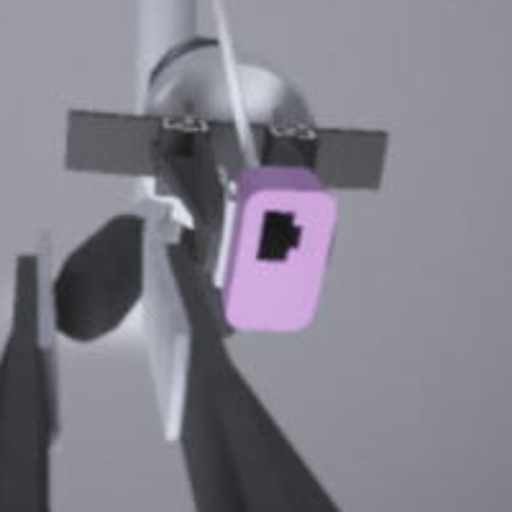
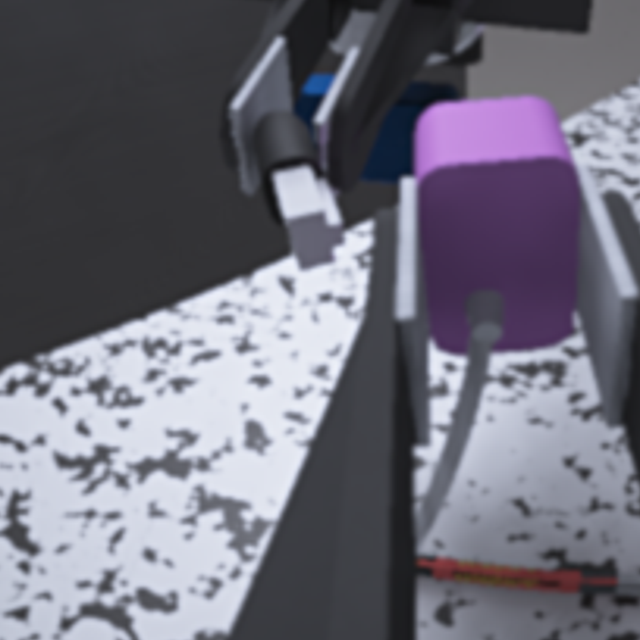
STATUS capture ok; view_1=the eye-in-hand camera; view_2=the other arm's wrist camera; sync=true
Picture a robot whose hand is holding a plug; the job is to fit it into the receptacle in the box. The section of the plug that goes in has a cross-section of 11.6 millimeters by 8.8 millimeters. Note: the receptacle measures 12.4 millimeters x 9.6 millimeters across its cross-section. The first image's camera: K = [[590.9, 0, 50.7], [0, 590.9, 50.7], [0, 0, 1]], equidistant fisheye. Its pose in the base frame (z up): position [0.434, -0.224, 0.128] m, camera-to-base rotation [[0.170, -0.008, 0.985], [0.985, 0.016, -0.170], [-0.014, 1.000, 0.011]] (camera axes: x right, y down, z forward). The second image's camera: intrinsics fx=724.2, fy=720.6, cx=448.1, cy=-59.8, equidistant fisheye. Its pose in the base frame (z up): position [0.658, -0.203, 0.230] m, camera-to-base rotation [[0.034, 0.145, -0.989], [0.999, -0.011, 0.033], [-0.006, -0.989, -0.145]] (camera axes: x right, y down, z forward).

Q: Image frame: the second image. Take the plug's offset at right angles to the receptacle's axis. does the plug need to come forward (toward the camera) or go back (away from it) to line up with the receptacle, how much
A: forward, 5.6 mm
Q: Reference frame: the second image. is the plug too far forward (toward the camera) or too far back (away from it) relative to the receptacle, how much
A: too far back, 5.6 mm
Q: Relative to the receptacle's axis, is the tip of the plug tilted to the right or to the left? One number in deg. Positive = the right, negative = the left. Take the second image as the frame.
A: 17.9
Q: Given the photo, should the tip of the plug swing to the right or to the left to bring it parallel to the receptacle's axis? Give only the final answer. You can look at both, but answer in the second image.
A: left
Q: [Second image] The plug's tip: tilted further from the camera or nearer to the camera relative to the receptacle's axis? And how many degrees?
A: 2.3° nearer
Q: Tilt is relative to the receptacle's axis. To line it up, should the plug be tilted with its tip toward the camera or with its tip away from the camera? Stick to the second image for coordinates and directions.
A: Tilt it 2.3° with its tip away from the camera.
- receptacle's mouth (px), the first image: x=275, y=236
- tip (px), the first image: x=155, y=225
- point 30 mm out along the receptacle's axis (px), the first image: x=306, y=305
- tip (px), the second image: x=312, y=242
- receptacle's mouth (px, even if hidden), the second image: x=475, y=233
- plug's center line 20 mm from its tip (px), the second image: x=292, y=181
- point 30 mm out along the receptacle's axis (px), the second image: x=465, y=141
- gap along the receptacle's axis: 2.3 mm
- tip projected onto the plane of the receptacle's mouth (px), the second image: x=310, y=250
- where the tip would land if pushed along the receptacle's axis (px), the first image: x=155, y=220
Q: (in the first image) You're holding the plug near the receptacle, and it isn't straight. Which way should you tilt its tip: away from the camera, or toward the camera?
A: toward
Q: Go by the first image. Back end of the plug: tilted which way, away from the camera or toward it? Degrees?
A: Toward the camera, 6.0°
